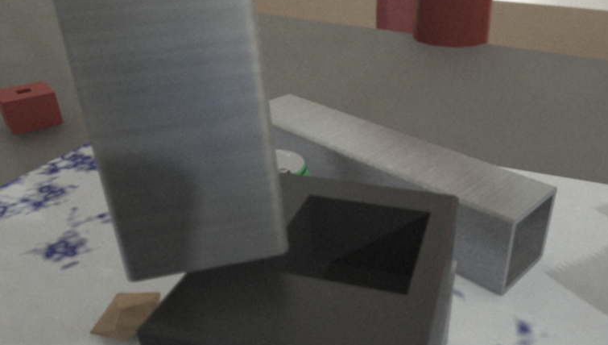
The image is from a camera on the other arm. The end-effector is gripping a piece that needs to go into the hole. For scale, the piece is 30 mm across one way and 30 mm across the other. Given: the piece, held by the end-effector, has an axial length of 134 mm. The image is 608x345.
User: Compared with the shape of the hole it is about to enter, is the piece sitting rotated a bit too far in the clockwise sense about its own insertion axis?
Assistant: No

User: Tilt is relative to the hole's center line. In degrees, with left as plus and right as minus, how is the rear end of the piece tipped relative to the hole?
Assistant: +3°

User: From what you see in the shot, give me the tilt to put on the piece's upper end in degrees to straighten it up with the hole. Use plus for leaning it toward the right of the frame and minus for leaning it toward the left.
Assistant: 3°

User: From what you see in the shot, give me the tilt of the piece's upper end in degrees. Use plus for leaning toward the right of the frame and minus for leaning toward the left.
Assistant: -3°

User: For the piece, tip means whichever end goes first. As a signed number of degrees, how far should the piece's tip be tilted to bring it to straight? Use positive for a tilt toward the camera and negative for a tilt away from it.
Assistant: -8°

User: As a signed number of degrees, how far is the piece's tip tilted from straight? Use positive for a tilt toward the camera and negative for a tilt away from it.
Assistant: +8°

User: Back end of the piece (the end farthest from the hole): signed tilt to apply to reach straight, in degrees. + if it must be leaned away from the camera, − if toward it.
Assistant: -8°

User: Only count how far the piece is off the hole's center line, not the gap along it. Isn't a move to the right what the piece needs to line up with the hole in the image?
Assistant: Yes
